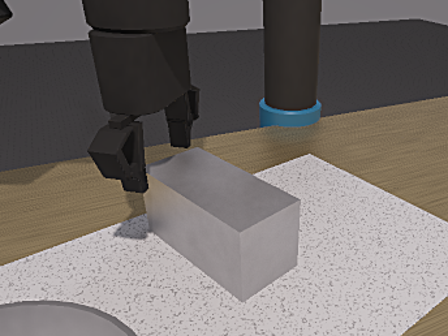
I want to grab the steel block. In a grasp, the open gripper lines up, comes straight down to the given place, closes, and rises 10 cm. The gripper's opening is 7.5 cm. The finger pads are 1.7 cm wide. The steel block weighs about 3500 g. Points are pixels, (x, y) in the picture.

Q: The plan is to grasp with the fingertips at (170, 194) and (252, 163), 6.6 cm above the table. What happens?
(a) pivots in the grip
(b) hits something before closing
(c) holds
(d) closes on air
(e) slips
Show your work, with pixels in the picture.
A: Way in: clear.
Between the pads: nothing. They close 0.4 cm short of it.
Answer: d
